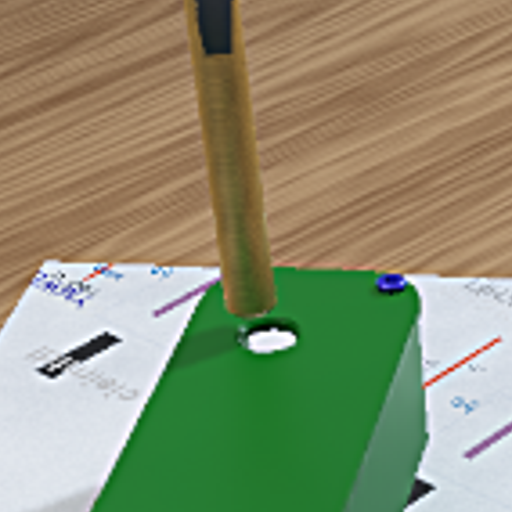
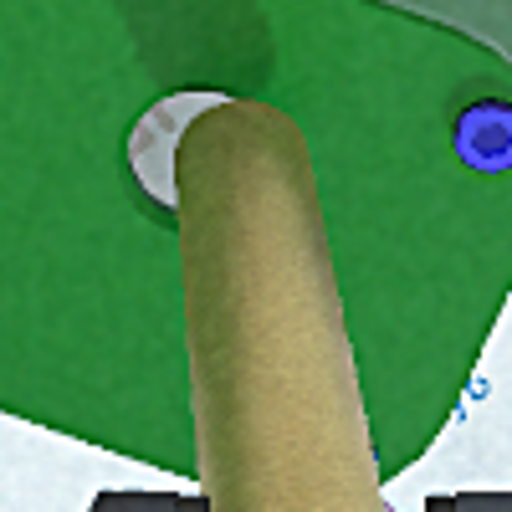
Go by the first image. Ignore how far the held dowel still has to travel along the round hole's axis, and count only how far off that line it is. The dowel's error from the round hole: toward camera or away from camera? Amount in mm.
Away from camera, 2.4 mm.
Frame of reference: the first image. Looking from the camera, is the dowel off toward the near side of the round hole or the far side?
Far side
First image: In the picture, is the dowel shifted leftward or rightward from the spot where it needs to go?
It's shifted leftward.
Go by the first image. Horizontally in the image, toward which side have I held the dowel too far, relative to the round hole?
The left.
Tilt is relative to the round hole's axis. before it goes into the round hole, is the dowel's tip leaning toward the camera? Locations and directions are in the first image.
yes
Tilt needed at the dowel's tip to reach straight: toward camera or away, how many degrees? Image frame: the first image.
Away, 5°
